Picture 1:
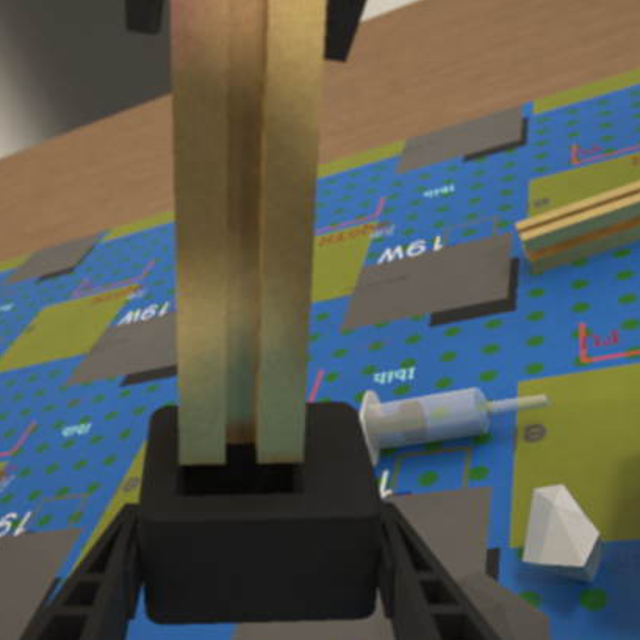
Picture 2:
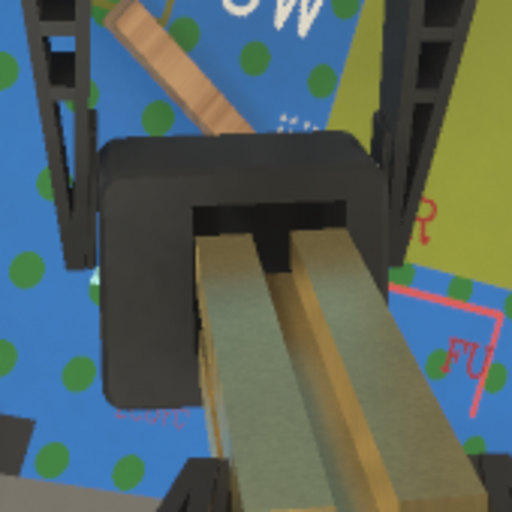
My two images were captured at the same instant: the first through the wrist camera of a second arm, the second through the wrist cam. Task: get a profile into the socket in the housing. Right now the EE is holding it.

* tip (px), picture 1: (238, 428)
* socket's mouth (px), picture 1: (238, 456)
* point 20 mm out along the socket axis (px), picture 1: (237, 353)
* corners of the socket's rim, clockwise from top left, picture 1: (180, 424), (294, 421), (304, 493), (175, 496)
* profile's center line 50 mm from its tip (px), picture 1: (242, 144)
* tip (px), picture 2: (272, 306)
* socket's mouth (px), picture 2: (269, 278)
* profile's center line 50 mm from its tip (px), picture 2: (318, 454)
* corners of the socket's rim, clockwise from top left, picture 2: (191, 206), (345, 200), (345, 348), (194, 356)
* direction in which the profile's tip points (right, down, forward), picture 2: [-0.13, -0.15, 0.98]
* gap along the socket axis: 4.0 mm
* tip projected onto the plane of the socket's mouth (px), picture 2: (269, 297)
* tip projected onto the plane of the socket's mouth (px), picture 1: (239, 447)
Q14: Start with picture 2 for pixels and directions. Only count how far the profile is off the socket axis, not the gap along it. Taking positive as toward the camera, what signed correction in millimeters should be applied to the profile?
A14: +2.4 mm
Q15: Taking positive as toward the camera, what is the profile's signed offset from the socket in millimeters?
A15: -2.4 mm
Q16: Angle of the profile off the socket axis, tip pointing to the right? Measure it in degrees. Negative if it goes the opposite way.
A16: +1.1
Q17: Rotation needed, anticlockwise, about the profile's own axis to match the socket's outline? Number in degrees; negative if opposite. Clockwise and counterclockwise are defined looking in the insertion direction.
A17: -1.3
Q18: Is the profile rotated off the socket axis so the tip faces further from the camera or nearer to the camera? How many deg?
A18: further, 0.6 degrees
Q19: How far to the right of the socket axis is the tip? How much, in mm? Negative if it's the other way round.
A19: -0.9
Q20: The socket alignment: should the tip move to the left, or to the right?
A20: right
